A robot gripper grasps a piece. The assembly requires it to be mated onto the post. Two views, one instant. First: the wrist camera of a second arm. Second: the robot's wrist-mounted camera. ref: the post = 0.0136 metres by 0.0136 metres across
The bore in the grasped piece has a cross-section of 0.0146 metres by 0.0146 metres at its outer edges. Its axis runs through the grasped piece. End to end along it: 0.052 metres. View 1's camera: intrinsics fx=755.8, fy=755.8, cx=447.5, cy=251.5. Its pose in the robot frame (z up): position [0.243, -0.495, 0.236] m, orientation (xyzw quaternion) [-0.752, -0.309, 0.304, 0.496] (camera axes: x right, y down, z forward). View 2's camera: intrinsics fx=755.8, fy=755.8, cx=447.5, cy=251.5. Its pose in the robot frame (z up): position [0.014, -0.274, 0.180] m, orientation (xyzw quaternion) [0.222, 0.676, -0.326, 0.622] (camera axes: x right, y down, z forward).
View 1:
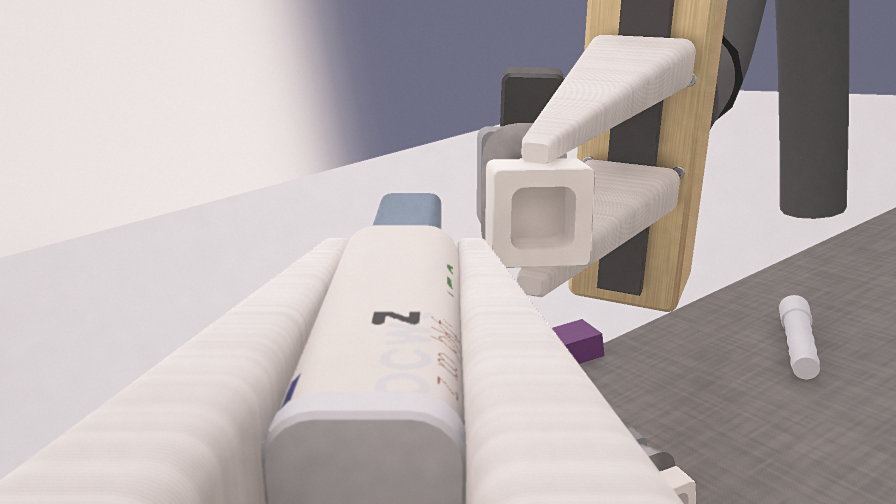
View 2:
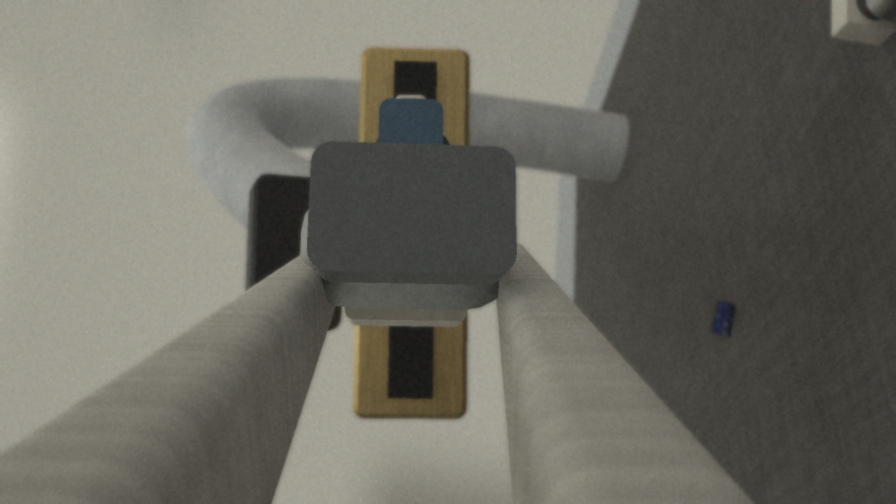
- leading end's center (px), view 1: (543, 218)
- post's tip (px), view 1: (411, 222)
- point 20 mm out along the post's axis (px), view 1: (414, 200)
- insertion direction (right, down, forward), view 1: [0.00, 0.32, -0.95]
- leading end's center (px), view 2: (406, 270)
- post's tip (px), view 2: (410, 130)
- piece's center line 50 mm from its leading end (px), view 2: (413, 211)
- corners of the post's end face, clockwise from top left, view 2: (379, 97), (443, 99), (442, 162), (377, 161)
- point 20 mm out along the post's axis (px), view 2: (410, 100)
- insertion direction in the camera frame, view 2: [-0.04, 0.11, 0.99]
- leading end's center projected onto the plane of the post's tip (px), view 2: (406, 270)
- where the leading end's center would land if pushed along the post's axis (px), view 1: (544, 220)
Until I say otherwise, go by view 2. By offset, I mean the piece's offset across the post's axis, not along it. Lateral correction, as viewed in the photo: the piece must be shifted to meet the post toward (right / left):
Right
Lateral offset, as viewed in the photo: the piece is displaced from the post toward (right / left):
Left
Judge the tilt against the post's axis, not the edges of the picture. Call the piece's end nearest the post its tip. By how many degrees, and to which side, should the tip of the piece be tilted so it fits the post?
2° to the right
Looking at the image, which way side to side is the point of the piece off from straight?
Left
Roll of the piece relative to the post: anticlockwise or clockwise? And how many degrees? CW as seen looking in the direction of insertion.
0°
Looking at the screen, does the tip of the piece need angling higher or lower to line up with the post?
Higher
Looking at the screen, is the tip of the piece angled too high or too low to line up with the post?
Too low
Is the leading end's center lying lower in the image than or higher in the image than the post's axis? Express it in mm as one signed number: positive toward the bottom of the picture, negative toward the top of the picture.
29.6
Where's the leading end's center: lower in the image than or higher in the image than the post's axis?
lower
